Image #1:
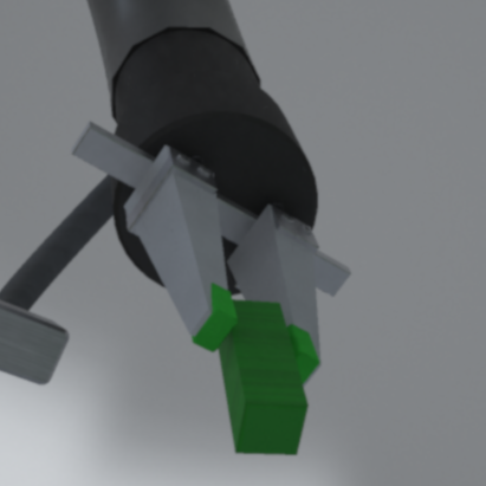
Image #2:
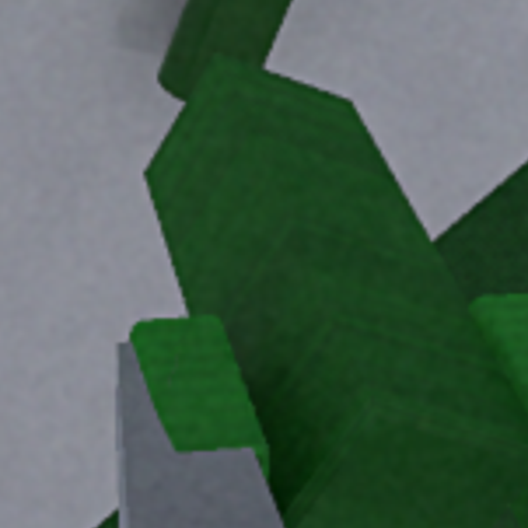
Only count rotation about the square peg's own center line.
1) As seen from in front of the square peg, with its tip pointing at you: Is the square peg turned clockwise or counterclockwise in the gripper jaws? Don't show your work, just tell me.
Counterclockwise
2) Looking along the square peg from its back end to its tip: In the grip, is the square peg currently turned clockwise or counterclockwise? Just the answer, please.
Clockwise
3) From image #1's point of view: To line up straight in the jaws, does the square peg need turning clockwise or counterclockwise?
Clockwise
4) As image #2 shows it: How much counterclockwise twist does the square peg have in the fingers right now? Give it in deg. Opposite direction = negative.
-26
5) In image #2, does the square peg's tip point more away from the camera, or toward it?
Away
